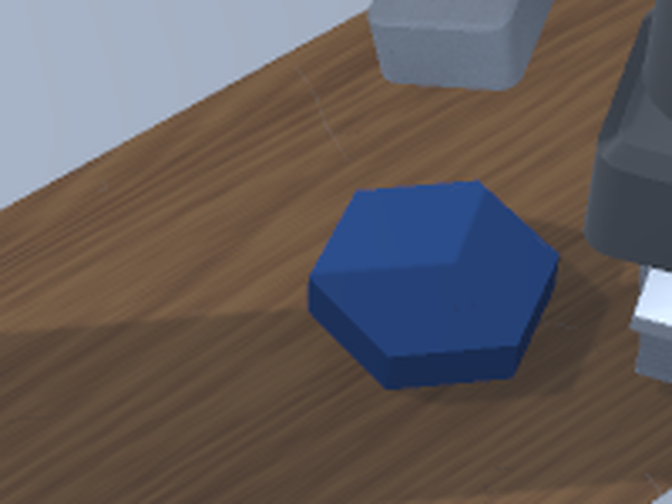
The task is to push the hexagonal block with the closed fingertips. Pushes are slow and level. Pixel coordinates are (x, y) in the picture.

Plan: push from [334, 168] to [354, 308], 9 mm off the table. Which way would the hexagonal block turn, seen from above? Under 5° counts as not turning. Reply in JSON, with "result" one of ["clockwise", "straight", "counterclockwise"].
{"result": "counterclockwise"}
